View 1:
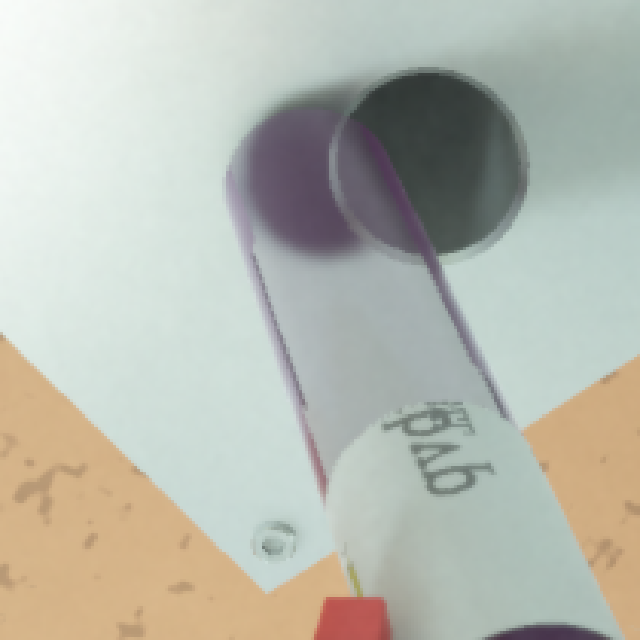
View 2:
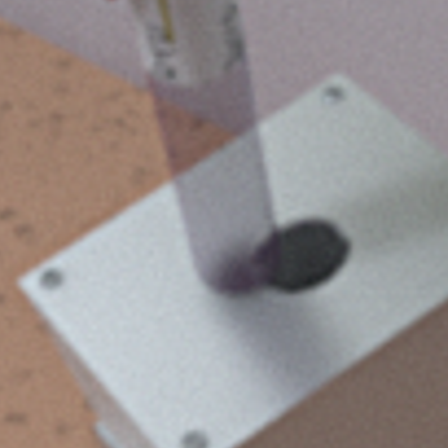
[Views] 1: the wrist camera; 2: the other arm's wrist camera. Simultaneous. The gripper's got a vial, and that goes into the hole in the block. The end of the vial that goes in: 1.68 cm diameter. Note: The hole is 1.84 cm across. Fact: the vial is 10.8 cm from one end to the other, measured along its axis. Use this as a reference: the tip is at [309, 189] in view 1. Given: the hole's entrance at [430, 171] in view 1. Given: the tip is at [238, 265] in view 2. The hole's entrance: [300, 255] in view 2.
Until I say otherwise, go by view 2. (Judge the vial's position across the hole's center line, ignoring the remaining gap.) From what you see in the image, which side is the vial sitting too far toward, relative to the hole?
The left
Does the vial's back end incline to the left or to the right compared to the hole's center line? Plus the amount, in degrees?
7.1° right
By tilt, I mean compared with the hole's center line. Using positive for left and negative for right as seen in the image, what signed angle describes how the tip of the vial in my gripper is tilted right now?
7.1°
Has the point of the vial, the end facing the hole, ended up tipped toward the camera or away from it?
Away from it
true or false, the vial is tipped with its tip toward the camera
false
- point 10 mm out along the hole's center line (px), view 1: [439, 213]
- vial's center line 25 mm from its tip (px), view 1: [360, 315]
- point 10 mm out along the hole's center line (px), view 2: [287, 218]
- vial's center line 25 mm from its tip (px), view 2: [219, 173]
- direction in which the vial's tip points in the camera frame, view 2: [0.08, 0.54, 0.84]
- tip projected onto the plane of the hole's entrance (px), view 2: [240, 269]
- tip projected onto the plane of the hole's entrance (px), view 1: [308, 183]
